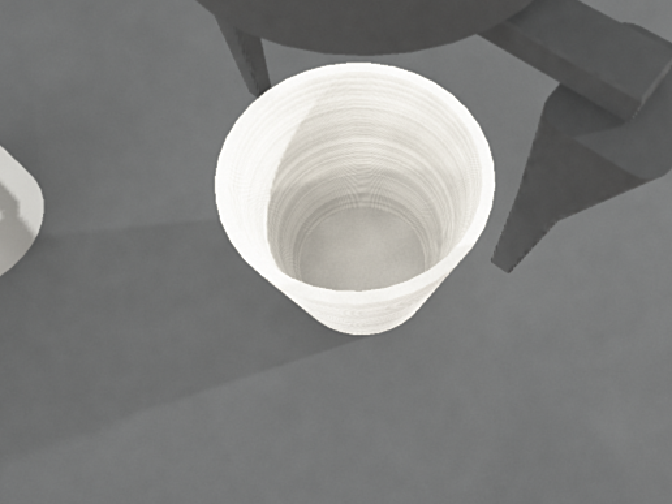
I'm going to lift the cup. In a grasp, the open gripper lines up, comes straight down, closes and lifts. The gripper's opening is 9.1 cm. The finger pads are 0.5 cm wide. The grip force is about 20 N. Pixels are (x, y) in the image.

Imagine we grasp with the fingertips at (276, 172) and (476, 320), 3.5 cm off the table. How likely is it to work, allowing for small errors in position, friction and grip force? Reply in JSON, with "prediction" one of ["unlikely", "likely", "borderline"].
{"prediction": "borderline"}
